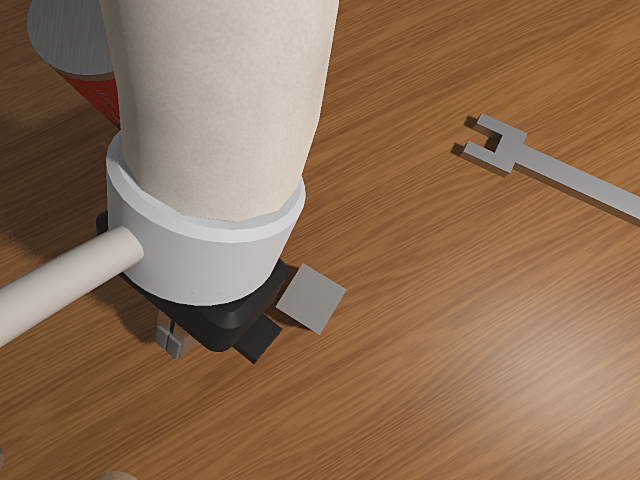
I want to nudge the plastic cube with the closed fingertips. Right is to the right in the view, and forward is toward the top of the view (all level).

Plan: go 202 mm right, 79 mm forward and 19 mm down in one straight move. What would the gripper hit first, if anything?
The plastic cube
